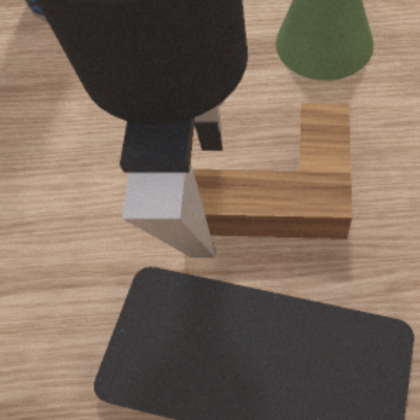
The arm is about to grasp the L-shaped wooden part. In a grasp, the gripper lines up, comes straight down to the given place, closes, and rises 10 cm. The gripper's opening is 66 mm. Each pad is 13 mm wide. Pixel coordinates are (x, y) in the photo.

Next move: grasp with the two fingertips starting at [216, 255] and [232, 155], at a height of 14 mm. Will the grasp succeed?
Yes
